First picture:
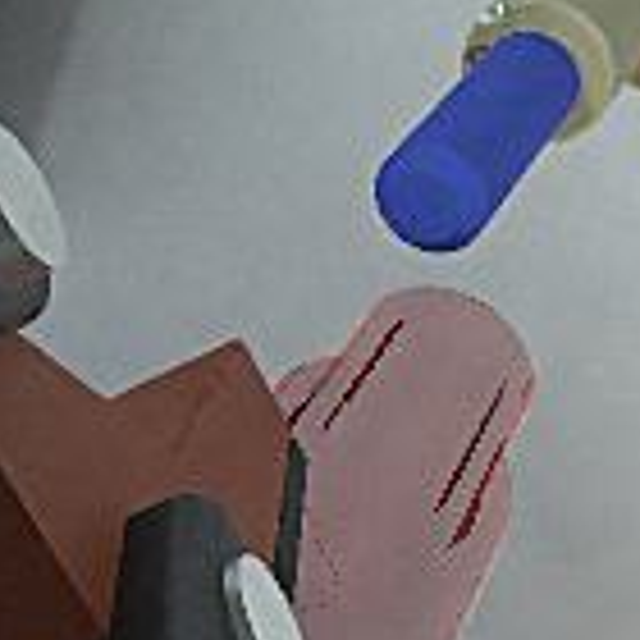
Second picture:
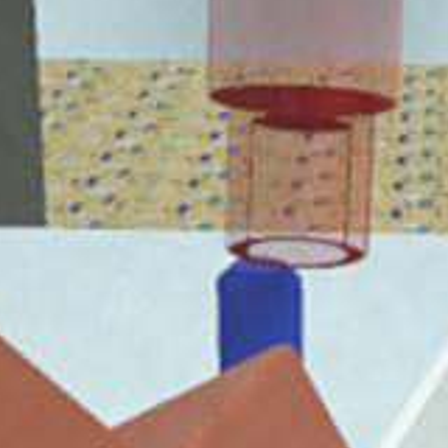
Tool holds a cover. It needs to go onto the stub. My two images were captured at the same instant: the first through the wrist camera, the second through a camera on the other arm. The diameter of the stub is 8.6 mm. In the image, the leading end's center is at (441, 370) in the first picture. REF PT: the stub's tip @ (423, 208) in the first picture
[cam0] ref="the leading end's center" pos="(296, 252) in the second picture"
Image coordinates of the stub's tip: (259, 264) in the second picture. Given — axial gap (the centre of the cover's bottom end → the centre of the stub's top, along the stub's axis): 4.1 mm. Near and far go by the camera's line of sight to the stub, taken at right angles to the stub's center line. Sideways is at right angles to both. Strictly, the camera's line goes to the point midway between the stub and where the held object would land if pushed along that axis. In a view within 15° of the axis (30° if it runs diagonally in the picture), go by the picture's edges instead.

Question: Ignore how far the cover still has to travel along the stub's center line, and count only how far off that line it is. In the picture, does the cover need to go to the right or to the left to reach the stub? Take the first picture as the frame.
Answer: It needs to go to the left.

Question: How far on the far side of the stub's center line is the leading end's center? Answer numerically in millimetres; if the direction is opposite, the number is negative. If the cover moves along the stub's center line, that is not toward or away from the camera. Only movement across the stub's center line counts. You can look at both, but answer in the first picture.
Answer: 7.4

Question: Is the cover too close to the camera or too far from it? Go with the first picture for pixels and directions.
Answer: Too far

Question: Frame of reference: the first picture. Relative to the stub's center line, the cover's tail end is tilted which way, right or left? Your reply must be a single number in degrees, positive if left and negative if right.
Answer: -1

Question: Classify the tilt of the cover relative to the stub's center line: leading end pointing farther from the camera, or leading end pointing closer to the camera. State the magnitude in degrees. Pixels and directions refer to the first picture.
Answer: Farther, 3°

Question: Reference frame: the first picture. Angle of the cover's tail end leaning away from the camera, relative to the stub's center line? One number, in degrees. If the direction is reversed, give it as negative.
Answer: -3
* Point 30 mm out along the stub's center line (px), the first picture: (233, 436)
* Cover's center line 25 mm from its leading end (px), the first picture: (315, 577)
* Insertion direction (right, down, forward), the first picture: [0.42, -0.47, 0.77]
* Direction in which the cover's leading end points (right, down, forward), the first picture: [0.38, -0.45, 0.81]
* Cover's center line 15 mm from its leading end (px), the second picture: (302, 91)
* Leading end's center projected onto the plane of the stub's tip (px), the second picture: (297, 294)
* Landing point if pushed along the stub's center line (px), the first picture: (460, 341)

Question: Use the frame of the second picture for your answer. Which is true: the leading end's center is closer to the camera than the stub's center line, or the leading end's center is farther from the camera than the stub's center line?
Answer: Closer

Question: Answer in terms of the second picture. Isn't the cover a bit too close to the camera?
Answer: Yes
